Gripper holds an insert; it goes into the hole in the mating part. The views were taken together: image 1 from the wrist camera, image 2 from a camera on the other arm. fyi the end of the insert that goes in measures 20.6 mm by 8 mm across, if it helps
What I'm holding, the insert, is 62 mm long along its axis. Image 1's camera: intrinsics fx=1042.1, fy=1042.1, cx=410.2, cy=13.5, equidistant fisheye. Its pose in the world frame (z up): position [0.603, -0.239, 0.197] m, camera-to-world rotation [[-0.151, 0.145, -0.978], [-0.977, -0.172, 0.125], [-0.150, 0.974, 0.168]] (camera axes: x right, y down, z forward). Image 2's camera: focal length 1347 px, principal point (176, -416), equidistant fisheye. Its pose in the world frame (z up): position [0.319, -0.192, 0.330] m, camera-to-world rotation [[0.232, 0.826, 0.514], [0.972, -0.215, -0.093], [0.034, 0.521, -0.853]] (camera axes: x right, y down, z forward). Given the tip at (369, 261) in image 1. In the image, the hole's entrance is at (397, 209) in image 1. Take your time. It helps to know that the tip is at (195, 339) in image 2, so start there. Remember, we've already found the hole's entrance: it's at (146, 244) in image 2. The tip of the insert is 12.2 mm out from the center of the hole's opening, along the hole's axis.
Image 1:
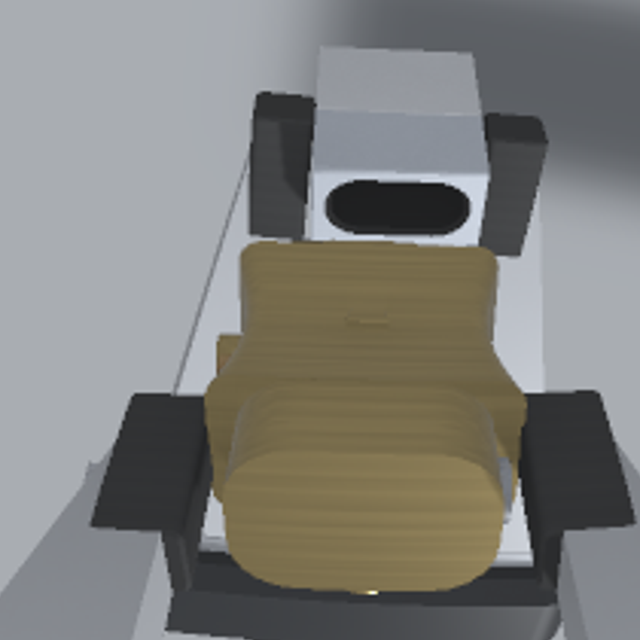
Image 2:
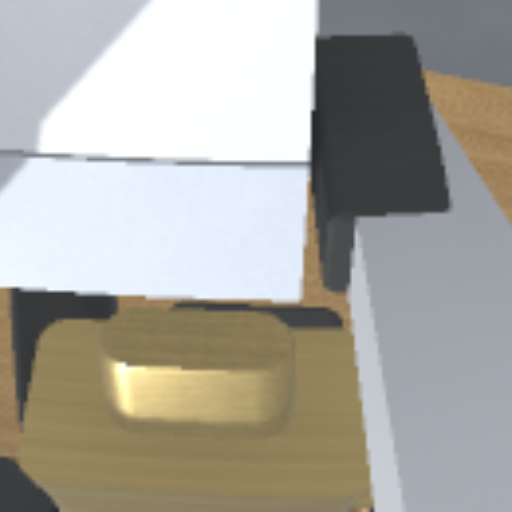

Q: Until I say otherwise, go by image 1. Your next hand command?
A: Tilt the insert's back end 16 degrees farther from the camera, pivoting on its tip. Shift the insert 5.0 mm right. Then slide it straight in.

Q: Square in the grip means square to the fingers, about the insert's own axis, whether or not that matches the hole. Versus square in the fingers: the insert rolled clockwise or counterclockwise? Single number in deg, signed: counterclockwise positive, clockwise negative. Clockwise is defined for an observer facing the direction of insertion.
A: -2
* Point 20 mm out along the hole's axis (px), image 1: (400, 294)
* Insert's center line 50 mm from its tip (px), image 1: (364, 458)
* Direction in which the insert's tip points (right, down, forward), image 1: [-0.02, -0.27, 0.96]
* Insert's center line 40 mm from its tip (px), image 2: (206, 498)
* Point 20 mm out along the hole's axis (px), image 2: (148, 385)
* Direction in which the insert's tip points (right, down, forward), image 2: [-0.04, -0.90, -0.43]
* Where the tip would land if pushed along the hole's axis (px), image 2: (197, 250)
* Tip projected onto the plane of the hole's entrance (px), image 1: (368, 210)

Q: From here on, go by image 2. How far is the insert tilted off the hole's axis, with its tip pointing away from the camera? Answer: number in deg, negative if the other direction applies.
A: -16

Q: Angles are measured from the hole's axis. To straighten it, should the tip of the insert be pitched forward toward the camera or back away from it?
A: The tip should be pitched back away from the camera.
